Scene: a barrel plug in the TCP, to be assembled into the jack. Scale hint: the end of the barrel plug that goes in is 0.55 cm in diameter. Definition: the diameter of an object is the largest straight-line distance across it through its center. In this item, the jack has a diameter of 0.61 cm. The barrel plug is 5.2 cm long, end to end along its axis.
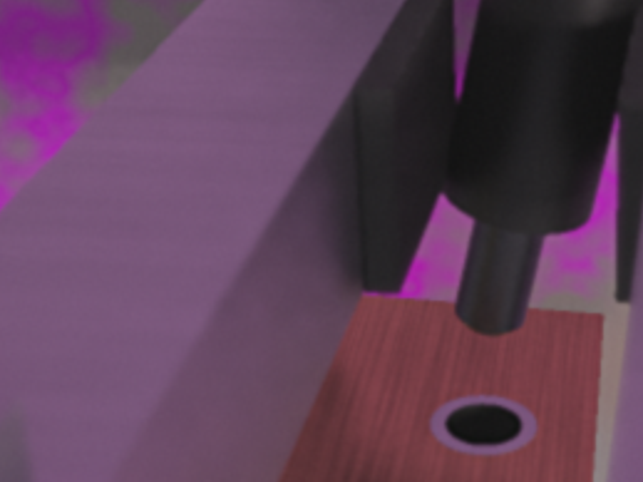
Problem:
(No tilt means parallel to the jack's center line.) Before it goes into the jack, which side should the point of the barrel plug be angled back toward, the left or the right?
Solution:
It should be angled back toward the right.
